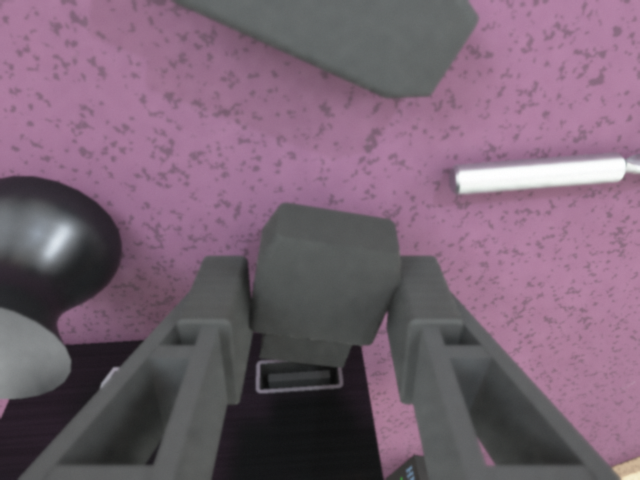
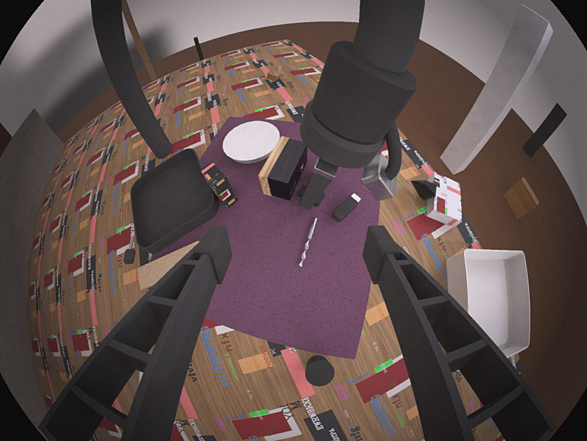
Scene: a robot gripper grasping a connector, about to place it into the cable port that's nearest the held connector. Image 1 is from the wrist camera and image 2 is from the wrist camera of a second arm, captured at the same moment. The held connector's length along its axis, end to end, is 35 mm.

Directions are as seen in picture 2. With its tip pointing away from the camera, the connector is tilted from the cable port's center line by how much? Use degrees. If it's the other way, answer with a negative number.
7

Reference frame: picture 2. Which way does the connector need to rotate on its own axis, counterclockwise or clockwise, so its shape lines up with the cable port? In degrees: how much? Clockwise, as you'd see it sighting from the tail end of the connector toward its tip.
counterclockwise, 4 degrees

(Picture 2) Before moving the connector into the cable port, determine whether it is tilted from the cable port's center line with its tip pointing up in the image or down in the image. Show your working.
Tip at (300, 189)
30 mm back along its center line: (318, 198)
If it were straight, that would be at (320, 195)
The difference has a component of 3.4 px down in the image
At about 0.71 px/mm, that's 3.4 / 0.71 = 4.8 mm
Its tail end leans asin(4.8 / 30) = 9° that way, so its tip points up in the image
Answer: up

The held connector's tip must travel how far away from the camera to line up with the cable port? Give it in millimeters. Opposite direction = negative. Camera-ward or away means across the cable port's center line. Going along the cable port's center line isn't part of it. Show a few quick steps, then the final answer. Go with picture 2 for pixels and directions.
Picture 2: tip at (300, 189), cable port at (293, 187)
Picture 1: tip at (302, 350), cable port at (299, 373)
Let g be the gap along the axis, d the offset away from picture 2's camera, and s the offset downward in picture 2
s ≈ 0.0 mm
In picture 2 it looks 10.2 mm out along the axis: 0.97 g + 0.23 d = 10.2
In picture 1 it looks 4.7 mm out along the axis: 0.55 g + 0.71 d + 0.43 s = 4.7
Solving: g = 11.0 mm, d = -1.9 mm
Answer: 1.9
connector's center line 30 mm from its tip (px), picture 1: (332, 248)
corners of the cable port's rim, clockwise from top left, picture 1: (260, 363), (336, 358), (339, 384), (259, 390)
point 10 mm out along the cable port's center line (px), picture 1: (297, 347)
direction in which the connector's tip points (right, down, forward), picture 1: [-0.20, 0.73, 0.65]
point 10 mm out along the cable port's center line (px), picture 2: (299, 189)
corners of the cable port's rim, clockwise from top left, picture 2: (295, 181), (295, 184), (291, 194), (290, 191)
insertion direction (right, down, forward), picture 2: [-0.94, -0.30, 0.17]
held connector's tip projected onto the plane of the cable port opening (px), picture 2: (292, 187)
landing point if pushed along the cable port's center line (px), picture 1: (303, 379)

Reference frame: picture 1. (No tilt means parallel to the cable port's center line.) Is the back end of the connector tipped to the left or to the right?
right
